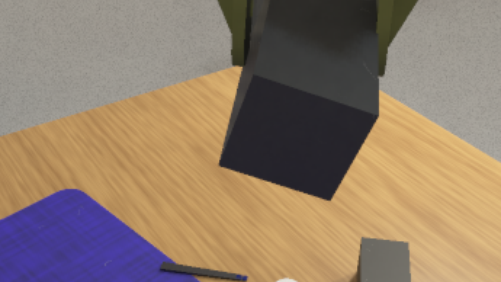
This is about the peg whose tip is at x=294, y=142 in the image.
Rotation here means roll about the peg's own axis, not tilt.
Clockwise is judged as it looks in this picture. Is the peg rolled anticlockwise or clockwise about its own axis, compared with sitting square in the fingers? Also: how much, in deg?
Clockwise, 17 degrees
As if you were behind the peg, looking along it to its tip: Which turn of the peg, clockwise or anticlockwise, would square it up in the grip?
Clockwise
